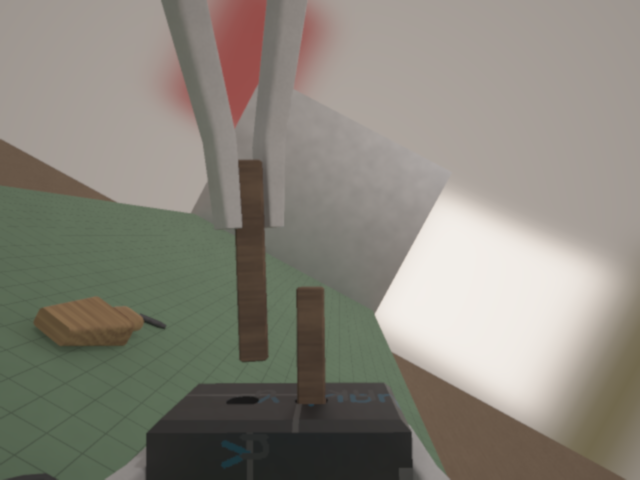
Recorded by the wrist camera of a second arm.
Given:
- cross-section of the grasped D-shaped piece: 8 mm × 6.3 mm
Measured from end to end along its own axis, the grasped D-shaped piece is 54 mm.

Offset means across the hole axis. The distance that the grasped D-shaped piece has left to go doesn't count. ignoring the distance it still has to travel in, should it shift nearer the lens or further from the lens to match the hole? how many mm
further from the lens, 4 mm
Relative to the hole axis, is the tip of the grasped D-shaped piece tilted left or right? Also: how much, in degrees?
2° right
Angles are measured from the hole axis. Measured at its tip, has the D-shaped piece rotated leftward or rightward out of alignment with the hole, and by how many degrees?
Rightward, 2°
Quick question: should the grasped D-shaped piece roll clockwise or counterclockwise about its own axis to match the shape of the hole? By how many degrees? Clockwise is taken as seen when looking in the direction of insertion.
8° clockwise
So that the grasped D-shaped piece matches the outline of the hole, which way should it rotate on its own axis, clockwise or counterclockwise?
clockwise
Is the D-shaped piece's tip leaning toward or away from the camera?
It's leaning away from the camera.
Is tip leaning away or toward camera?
away
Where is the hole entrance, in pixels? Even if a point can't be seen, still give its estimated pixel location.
(242, 400)
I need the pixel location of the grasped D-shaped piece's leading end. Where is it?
(254, 359)
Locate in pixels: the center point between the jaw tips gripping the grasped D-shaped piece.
(249, 228)
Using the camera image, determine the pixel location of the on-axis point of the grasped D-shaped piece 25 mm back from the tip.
(251, 268)
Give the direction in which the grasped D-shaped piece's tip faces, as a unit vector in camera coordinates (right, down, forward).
[0.03, 1.00, 0.02]
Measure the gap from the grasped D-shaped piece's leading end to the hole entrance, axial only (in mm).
12
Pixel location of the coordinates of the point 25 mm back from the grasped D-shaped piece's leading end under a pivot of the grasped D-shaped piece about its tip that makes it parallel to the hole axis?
(253, 267)
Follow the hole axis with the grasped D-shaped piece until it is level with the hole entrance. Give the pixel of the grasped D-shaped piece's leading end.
(254, 405)
